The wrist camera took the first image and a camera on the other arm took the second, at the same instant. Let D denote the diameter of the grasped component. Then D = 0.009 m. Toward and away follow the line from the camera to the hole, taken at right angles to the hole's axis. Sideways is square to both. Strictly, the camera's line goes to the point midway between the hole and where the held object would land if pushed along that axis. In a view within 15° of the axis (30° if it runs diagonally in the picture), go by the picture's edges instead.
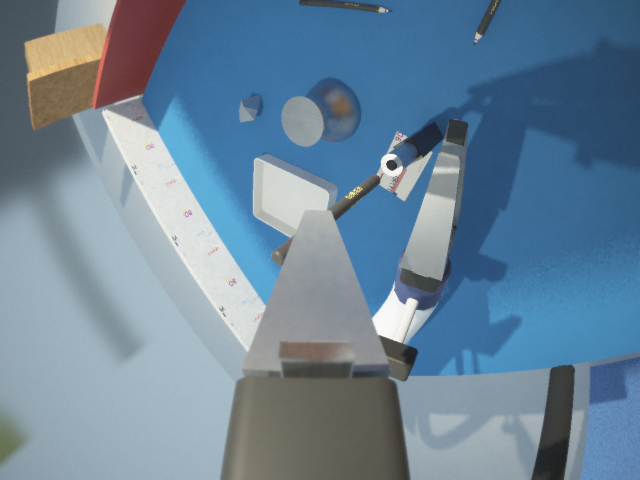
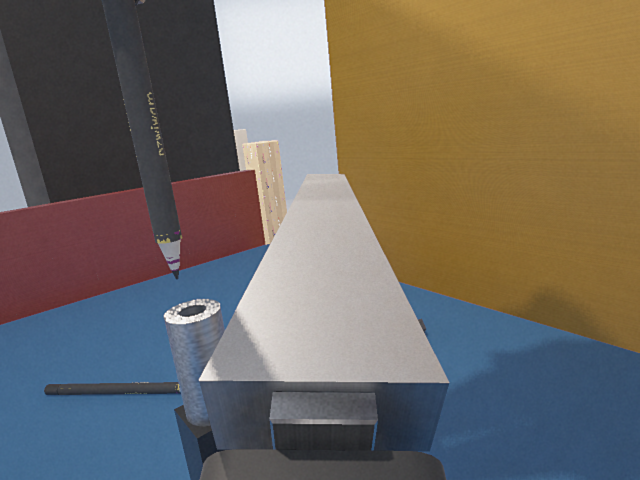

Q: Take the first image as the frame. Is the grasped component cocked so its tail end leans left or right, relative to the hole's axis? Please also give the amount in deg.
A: 0°
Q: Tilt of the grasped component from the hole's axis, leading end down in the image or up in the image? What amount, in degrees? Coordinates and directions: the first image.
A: 0°
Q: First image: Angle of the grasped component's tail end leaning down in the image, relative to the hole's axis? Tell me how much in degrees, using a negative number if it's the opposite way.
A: 0
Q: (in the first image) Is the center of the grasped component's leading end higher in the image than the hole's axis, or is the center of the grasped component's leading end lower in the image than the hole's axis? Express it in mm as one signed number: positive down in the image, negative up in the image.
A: 3.8
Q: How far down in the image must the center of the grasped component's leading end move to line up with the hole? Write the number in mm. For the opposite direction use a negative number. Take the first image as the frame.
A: -3.8
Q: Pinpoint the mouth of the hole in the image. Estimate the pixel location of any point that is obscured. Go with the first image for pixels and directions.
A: (391, 165)
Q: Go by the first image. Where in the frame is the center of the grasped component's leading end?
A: (382, 173)
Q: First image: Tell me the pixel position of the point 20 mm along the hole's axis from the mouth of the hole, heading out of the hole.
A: (382, 172)
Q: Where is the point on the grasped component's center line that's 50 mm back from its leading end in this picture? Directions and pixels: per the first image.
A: (355, 196)
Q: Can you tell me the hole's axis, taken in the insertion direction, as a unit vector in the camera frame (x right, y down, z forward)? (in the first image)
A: [0.56, -0.47, 0.68]
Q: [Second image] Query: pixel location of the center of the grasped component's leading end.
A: (177, 279)
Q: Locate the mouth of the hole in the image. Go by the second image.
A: (192, 310)
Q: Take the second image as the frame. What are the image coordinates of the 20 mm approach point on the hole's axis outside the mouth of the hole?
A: (182, 261)
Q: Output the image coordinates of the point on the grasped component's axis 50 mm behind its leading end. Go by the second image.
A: (147, 136)
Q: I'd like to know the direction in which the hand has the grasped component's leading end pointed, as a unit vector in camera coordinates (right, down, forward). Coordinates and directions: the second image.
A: [0.10, 0.95, 0.29]
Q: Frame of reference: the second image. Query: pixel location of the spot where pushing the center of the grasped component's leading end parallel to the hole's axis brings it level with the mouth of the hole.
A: (184, 315)
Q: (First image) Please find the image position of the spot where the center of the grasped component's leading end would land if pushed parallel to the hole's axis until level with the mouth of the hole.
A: (389, 168)
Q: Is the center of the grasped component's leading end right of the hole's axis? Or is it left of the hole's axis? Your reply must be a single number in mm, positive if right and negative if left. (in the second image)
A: -3.0
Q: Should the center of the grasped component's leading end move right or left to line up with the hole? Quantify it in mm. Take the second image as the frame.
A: right, 3.0 mm
